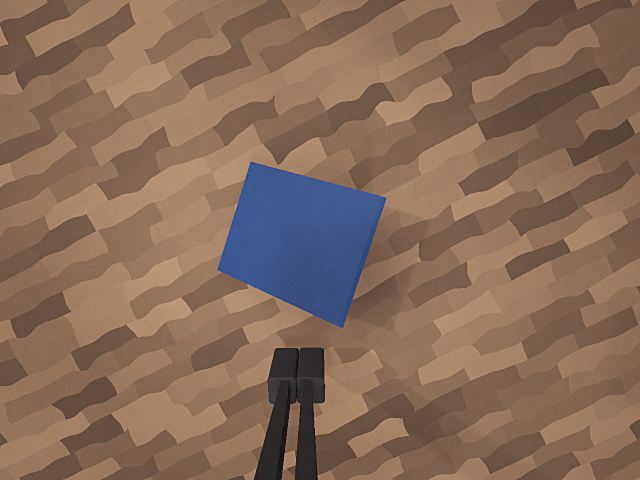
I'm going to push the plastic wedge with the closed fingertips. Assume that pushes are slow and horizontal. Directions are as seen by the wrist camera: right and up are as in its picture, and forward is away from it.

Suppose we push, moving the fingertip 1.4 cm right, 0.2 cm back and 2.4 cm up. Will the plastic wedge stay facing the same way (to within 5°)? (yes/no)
no
